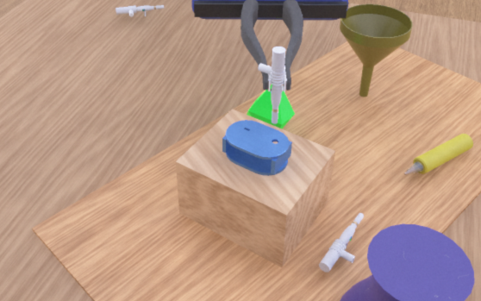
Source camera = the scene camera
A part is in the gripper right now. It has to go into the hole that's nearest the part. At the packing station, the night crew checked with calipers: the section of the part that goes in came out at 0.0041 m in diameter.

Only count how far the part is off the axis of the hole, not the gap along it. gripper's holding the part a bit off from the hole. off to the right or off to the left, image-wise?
to the left
